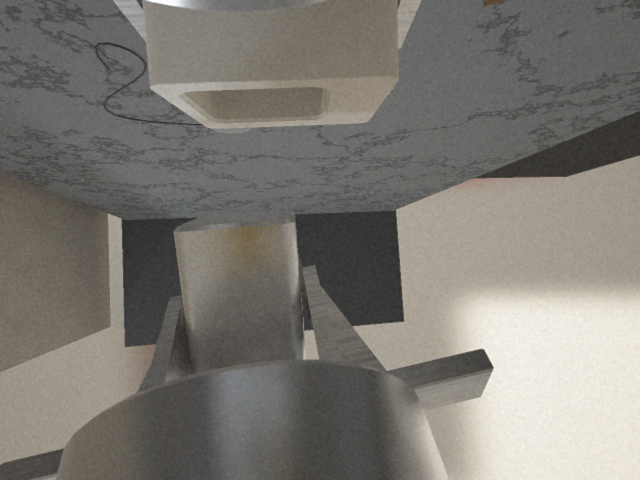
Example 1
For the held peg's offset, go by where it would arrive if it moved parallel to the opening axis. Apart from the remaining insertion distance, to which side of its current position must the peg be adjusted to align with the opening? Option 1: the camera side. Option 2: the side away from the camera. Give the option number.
1
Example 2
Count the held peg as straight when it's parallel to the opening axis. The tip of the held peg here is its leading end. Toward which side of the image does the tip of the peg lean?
Left
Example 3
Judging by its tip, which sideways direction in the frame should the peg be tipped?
Right
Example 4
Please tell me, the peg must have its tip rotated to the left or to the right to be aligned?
To the right.
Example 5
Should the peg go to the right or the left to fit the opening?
It should go to the right.
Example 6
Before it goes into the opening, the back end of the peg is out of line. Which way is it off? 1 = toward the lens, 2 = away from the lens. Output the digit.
2
